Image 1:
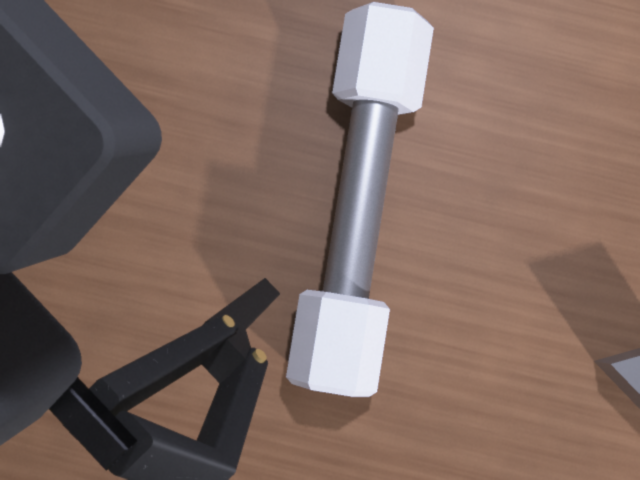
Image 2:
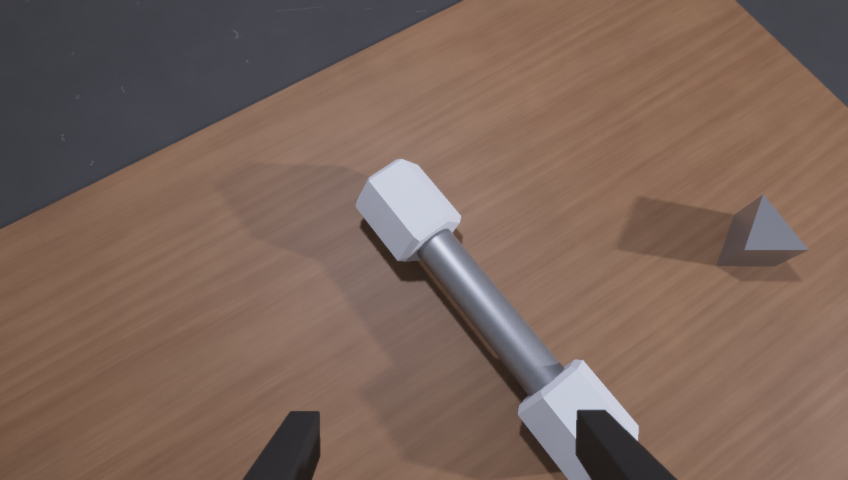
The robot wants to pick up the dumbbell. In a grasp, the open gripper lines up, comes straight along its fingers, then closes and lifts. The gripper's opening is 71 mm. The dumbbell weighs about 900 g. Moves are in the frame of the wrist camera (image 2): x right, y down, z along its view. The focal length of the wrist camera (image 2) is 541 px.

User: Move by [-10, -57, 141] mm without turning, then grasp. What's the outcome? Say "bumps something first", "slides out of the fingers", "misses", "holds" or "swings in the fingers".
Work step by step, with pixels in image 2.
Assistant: Open fingertips: [351, 233] and [483, 233]
Their height above the table: 45 mm
Way in: clear.
Between the pads: nothing. They close 5 mm short of it.
Answer: misses
